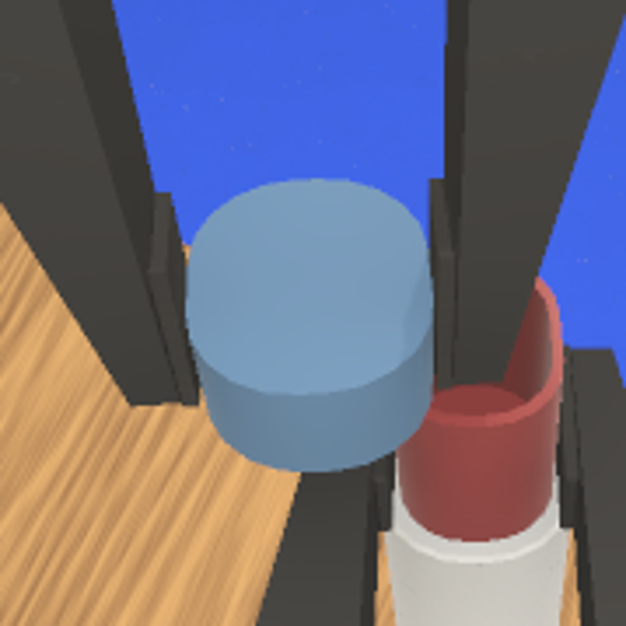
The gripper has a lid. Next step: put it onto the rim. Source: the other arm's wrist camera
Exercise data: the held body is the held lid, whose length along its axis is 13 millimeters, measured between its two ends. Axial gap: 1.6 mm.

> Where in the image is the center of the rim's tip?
x=474, y=337
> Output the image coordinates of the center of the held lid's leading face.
x=319, y=362
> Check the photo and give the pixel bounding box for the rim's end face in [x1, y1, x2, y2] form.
[386, 258, 563, 427]
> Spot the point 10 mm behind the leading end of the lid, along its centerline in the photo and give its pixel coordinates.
x=312, y=300
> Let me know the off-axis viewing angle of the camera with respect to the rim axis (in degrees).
41°
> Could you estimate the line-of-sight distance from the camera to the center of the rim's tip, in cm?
13.4 cm
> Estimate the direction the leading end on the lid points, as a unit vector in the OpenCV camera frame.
[-0.02, 0.60, 0.80]
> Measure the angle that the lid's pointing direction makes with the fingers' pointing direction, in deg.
0°
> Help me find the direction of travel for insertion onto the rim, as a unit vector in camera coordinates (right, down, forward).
[0.02, 0.60, 0.80]
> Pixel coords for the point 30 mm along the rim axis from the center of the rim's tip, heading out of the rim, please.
x=472, y=128
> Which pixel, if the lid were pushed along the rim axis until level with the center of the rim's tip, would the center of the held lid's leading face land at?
x=320, y=371
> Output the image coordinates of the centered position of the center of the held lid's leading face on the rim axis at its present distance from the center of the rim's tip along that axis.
x=474, y=328
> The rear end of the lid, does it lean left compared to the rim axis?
No
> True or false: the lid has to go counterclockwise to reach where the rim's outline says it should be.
False.
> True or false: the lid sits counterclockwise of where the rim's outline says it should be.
True.
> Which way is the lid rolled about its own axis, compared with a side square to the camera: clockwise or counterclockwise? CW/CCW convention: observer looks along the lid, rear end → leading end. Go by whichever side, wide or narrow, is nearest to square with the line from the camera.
Clockwise
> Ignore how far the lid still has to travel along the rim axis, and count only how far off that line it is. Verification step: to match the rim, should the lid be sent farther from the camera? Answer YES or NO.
YES
